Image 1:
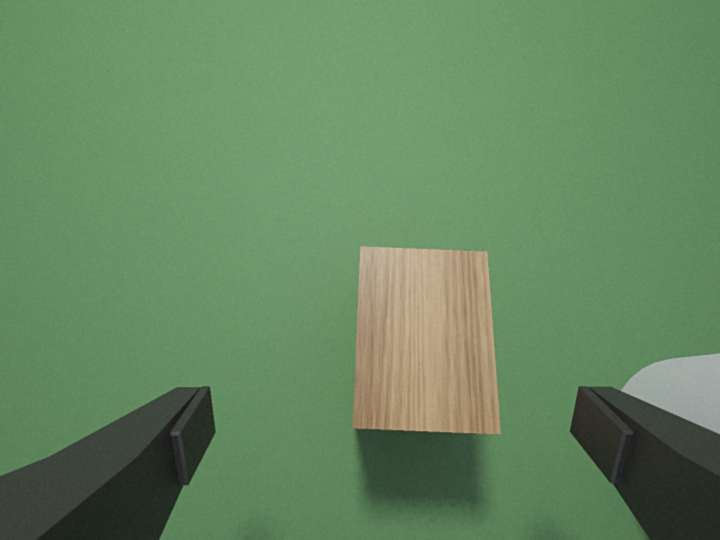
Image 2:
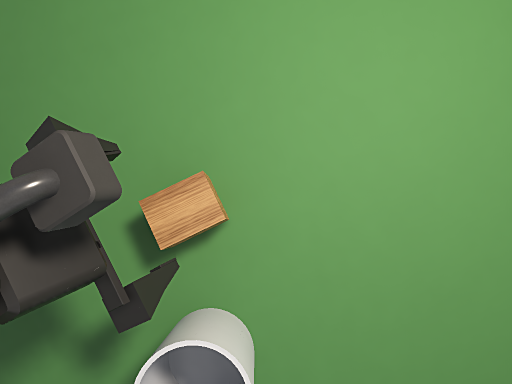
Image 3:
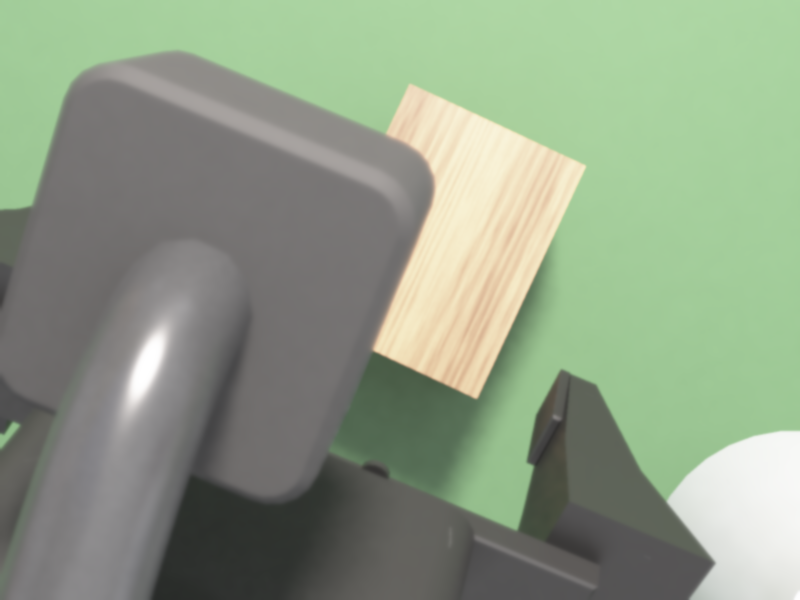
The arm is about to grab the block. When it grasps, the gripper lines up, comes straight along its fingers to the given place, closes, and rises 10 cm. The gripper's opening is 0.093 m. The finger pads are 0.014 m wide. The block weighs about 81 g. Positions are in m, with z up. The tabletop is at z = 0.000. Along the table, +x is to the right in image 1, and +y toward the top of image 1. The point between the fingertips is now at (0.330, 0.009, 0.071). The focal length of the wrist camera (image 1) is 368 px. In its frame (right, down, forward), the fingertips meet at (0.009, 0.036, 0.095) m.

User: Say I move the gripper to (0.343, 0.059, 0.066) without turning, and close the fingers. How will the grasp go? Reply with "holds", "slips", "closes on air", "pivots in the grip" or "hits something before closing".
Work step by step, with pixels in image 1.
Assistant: Open fingertips: (279, 236) and (575, 237)
Their height above the table: 0.066 m
Way in: clear.
Between the pads: nothing. They close 0.017 m short of it.
Answer: closes on air

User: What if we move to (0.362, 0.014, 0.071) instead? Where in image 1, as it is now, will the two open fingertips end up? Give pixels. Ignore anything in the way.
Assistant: (335, 388) and (687, 388)

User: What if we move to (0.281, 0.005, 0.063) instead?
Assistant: (42, 424) and (383, 423)
